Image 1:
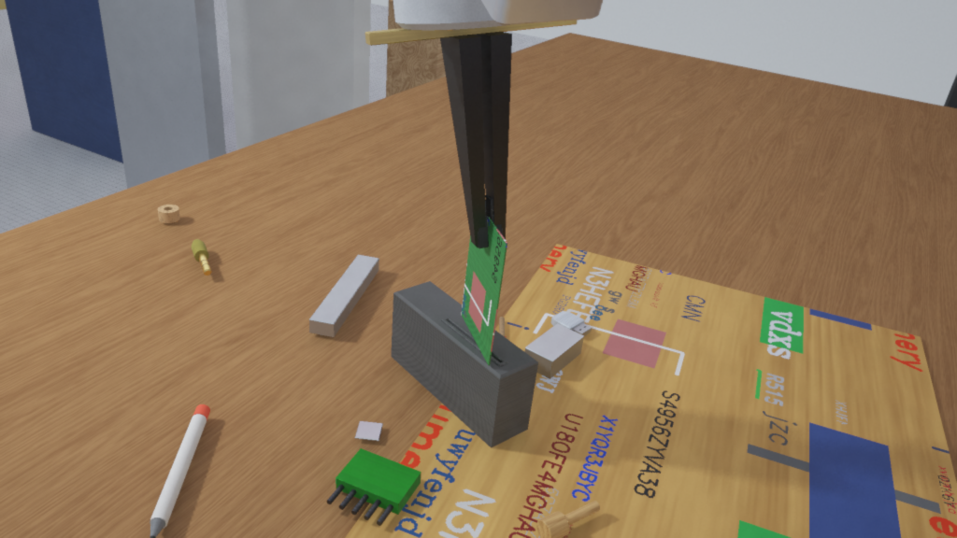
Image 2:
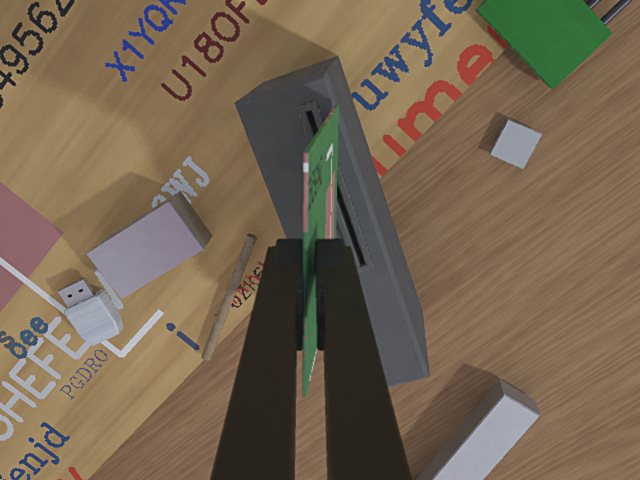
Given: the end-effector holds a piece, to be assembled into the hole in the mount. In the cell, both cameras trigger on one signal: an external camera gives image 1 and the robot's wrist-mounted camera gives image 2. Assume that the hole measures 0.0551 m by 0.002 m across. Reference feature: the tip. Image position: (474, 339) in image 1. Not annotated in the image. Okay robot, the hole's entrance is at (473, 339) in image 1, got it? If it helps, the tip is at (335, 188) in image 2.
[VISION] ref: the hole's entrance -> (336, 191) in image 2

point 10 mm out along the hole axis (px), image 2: (334, 199)
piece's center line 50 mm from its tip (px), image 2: (321, 232)
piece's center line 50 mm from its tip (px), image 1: (483, 272)

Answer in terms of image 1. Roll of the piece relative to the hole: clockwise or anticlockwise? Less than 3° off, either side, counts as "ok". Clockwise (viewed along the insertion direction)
clockwise

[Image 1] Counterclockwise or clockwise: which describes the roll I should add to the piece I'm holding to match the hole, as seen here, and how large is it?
Counterclockwise, 20°.

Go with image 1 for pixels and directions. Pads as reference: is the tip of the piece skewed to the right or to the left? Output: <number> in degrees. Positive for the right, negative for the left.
-6

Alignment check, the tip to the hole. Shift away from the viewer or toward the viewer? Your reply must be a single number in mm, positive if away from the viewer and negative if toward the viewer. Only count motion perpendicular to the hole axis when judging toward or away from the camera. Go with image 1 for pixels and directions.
1.2

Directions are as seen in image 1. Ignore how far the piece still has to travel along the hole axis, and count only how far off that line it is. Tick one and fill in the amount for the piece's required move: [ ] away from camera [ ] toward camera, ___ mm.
Away from camera, 1.2 mm
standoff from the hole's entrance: 1.3 mm
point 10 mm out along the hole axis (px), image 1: (474, 326)
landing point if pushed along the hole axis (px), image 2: (335, 186)

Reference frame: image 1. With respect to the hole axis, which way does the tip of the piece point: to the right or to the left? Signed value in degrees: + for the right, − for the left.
-1

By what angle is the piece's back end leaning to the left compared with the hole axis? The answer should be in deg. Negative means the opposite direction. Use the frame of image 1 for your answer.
-1
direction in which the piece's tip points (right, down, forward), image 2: [0.09, -0.30, 0.95]
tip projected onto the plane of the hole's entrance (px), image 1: (474, 340)

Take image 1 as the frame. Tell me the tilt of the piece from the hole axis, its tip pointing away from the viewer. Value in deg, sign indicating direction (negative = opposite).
2

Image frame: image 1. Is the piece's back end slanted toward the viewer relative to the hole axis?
yes
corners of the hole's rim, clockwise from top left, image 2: (306, 113), (311, 111), (364, 263), (359, 264)

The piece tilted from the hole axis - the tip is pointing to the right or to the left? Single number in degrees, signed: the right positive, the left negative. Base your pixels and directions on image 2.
1

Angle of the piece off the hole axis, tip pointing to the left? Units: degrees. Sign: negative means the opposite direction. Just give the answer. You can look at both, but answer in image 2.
-1

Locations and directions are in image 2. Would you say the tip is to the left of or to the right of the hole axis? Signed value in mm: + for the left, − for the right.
0.5

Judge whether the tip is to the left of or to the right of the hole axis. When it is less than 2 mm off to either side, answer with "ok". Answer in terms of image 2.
ok

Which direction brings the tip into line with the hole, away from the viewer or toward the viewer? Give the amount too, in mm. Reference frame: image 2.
away, 1.3 mm

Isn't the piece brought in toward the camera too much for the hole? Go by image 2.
Yes
